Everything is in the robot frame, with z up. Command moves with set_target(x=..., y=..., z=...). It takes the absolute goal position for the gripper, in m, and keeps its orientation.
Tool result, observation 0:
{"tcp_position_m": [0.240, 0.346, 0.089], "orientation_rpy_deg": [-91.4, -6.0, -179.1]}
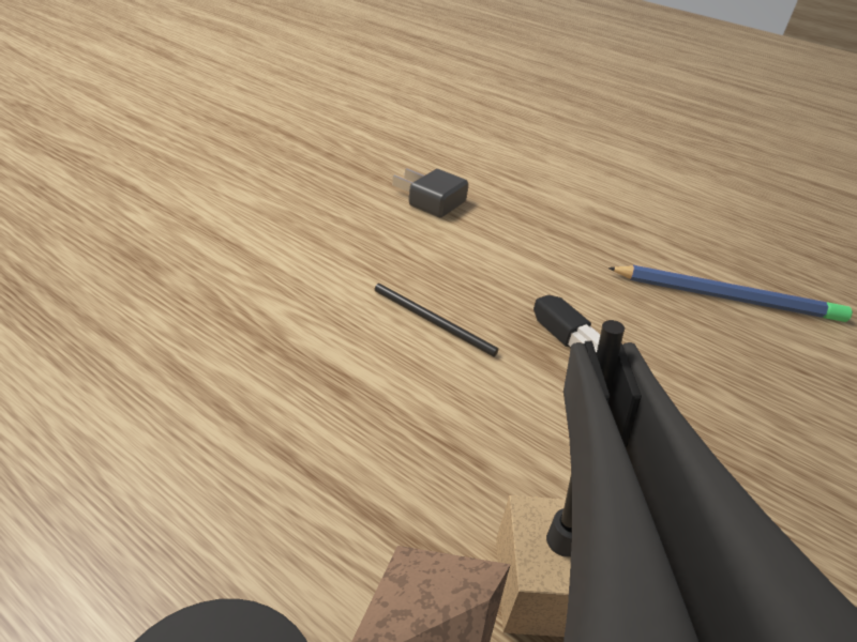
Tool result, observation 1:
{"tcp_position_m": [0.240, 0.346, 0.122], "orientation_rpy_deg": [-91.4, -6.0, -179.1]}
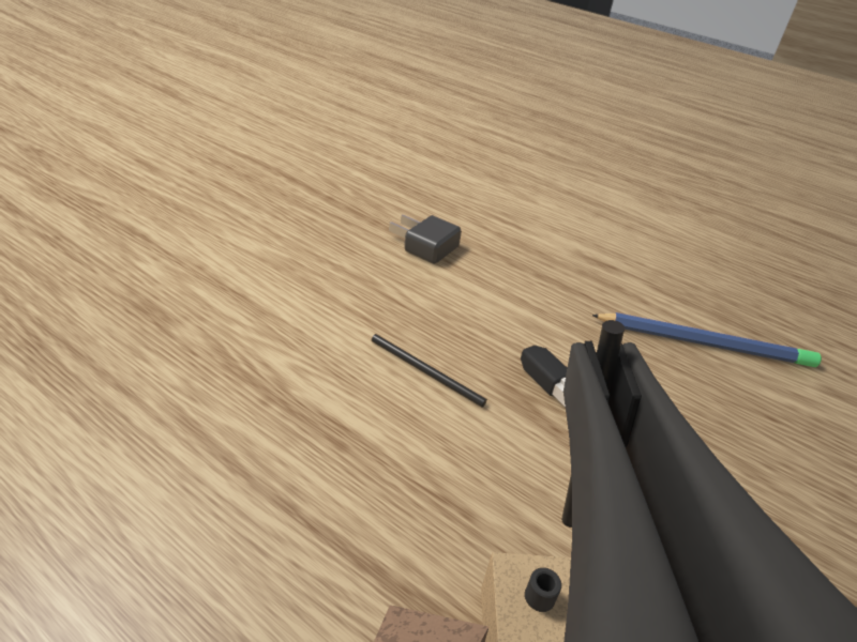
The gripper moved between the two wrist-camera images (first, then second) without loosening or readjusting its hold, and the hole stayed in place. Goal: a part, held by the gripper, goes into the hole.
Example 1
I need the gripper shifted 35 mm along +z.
set_target(x=0.240, y=0.346, z=0.157)
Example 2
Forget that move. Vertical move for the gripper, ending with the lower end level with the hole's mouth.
set_target(x=0.240, y=0.346, z=0.087)
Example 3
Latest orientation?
[-91.4, -6.0, -179.1]
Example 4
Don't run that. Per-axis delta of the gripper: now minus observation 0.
[0.000, 0.000, 0.033]
